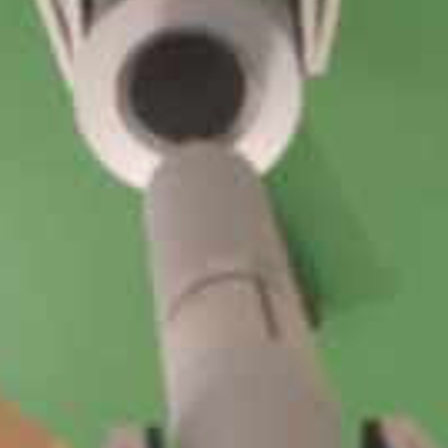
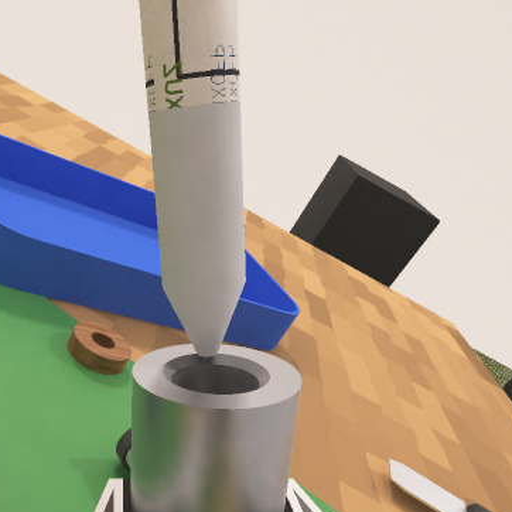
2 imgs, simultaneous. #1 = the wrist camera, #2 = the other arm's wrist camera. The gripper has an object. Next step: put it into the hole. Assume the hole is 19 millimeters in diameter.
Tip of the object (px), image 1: (194, 154)
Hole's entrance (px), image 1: (186, 94)
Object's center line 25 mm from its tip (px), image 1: (209, 224)
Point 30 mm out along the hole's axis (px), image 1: (180, 167)
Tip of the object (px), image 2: (207, 353)
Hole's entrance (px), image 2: (215, 372)
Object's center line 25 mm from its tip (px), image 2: (201, 243)
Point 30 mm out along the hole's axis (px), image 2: (226, 229)
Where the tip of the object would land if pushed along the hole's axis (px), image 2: (207, 355)
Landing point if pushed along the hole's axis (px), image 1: (194, 153)
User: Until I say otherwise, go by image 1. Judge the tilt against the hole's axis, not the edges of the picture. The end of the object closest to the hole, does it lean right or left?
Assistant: It leans left.
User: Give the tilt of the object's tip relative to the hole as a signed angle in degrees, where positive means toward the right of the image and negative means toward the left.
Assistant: -7°
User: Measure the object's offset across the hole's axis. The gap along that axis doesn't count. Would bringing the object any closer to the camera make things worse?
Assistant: No
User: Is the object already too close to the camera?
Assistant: No
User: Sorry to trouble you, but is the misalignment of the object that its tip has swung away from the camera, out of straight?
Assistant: No
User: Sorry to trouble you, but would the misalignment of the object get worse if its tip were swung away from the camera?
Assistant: No
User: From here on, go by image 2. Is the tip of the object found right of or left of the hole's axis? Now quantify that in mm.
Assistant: 2.0 mm left
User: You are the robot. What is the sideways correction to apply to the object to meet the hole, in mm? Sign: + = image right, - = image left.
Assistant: +2.0 mm
